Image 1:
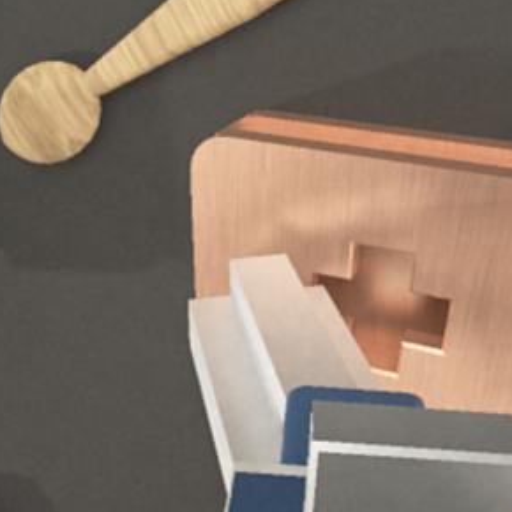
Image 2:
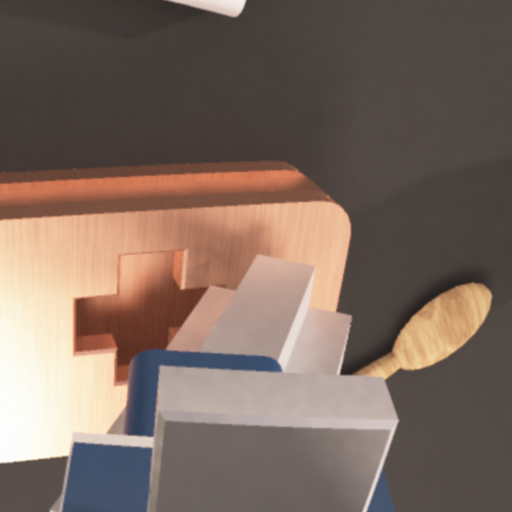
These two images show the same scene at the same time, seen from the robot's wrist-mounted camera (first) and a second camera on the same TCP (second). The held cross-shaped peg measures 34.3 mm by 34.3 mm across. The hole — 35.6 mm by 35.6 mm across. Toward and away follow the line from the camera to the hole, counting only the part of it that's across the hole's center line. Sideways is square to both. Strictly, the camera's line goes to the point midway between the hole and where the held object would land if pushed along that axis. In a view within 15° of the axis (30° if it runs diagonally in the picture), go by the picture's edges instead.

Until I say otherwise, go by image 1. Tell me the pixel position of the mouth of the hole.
[375, 312]
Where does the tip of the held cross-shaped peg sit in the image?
[256, 314]
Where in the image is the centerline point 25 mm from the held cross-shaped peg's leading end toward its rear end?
[282, 377]
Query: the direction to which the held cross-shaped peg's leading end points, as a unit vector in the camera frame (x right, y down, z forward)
[-0.26, -0.55, 0.79]
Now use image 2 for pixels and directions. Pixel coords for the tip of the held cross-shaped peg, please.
[276, 326]
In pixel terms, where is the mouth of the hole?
[149, 320]
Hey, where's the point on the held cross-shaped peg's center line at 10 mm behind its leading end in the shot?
[267, 345]
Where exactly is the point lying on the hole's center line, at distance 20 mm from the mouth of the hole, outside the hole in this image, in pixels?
[172, 369]
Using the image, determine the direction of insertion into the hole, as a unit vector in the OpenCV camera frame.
[-0.23, -0.45, 0.86]
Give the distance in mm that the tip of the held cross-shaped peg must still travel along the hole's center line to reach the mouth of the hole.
10.3 mm
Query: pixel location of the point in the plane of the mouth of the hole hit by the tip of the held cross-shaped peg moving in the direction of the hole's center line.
[260, 304]
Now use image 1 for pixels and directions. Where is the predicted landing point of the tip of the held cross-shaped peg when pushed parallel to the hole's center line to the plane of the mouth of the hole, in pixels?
[271, 296]
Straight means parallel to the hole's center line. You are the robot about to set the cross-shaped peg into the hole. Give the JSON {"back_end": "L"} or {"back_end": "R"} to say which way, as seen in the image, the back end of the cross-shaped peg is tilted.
{"back_end": "R"}
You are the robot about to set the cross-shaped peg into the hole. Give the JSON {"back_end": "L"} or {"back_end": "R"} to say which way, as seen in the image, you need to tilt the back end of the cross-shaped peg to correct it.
{"back_end": "L"}
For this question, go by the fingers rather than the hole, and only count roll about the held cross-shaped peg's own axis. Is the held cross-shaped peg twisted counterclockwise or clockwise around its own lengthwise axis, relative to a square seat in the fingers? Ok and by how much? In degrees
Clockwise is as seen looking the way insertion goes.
counterclockwise, 1 degree
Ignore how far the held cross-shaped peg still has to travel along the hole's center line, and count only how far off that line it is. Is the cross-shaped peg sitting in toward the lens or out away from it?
out
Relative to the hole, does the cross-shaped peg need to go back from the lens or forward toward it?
Forward toward the lens, 12.8 mm.
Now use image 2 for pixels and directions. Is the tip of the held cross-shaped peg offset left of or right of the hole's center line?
right
